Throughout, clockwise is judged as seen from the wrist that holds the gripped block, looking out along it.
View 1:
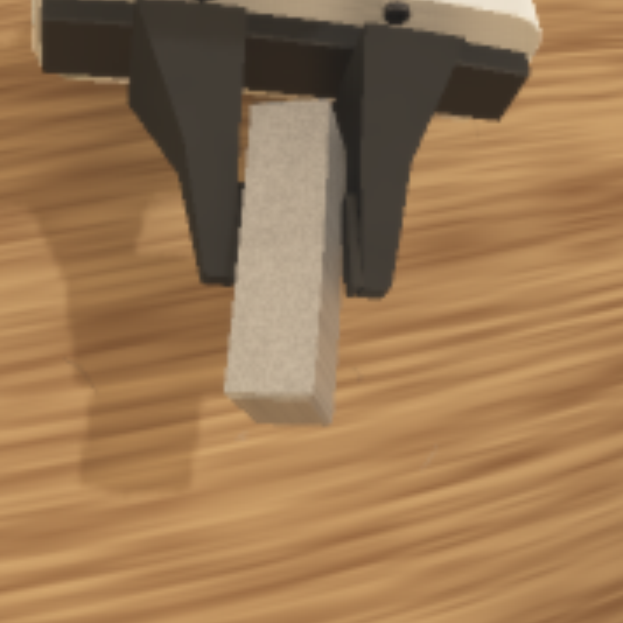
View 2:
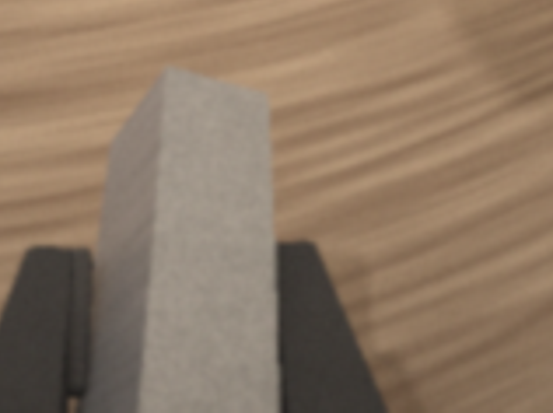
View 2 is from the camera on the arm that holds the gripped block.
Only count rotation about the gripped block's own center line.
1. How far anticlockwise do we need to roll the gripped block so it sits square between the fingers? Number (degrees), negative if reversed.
24
